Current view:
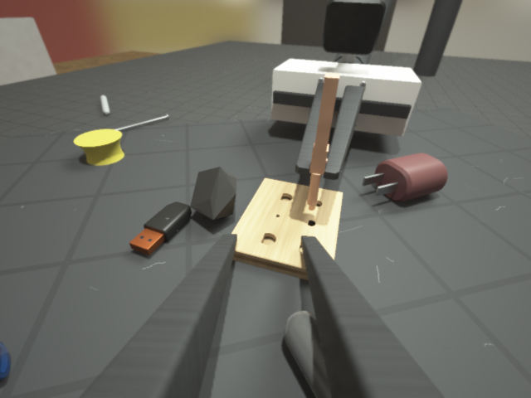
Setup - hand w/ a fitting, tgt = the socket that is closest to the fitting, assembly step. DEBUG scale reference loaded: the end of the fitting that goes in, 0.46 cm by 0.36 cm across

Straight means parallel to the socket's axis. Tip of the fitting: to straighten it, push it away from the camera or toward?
Toward
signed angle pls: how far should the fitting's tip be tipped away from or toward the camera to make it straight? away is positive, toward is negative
-2°
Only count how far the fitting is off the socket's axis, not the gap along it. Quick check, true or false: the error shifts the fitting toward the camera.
False
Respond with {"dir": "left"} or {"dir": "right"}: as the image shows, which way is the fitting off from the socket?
{"dir": "left"}
